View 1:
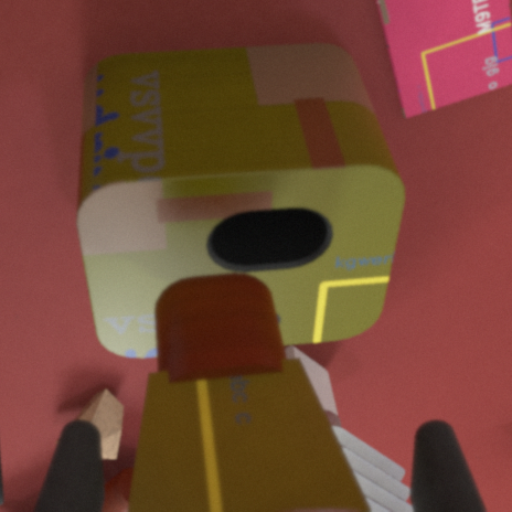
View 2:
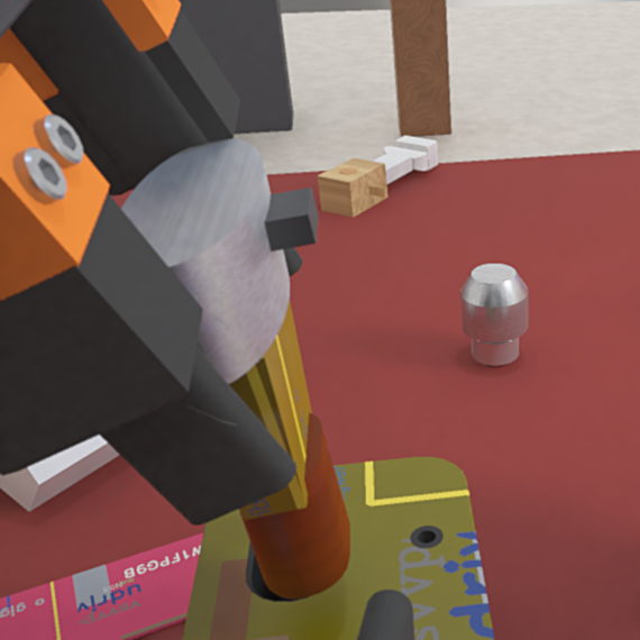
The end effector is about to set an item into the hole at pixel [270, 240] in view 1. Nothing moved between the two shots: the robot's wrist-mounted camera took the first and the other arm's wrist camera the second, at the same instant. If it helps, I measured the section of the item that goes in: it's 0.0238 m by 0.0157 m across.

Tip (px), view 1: [213, 302]
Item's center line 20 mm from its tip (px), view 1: [224, 379]
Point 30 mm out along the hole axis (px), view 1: [293, 360]
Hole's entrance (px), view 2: [294, 552]
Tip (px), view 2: [309, 553]
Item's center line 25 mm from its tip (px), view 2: [275, 446]
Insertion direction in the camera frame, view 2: [0.00, 0.88, 0.48]
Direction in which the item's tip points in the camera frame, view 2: [0.12, 0.87, 0.49]
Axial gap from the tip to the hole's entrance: 11 mm
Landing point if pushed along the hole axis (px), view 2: [316, 596]
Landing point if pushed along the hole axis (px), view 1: [208, 261]
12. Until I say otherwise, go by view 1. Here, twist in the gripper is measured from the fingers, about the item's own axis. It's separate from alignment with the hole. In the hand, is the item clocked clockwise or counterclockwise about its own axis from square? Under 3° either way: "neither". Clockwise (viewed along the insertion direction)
neither
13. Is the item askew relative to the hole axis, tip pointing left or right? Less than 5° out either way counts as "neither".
neither
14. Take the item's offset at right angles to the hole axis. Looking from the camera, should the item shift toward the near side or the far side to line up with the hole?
Near side
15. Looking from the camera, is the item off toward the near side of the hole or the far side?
Far side
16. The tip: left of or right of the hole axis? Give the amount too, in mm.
13 mm left
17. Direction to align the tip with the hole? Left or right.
Right
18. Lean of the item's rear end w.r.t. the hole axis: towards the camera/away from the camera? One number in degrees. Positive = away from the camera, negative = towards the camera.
-7
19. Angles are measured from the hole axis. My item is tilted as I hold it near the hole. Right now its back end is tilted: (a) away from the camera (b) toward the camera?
b
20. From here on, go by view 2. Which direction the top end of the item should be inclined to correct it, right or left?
It should be inclined to the right.
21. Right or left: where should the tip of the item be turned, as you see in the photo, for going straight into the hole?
left
